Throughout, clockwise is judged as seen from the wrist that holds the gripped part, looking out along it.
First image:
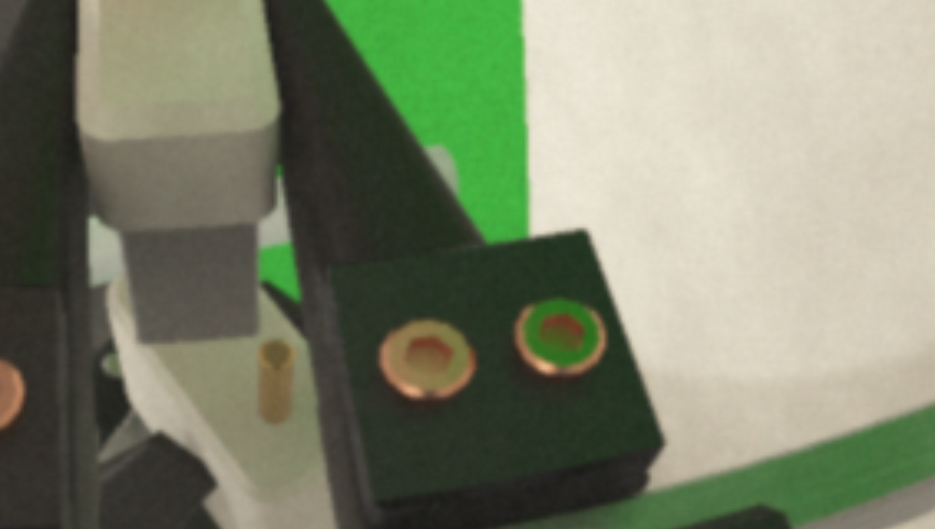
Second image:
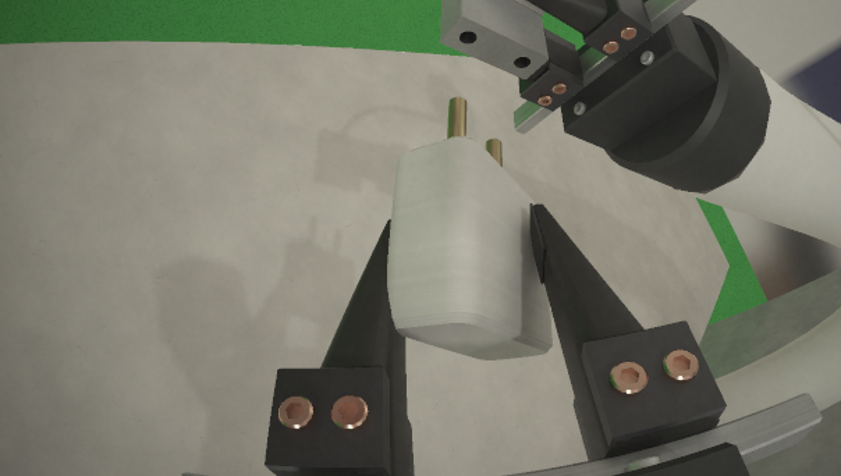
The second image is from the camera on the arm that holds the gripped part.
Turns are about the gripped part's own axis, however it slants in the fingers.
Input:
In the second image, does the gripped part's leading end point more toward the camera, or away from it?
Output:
Away
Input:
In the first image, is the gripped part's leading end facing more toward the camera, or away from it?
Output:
Toward
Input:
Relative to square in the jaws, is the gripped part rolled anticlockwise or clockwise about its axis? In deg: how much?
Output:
Anticlockwise, 27°
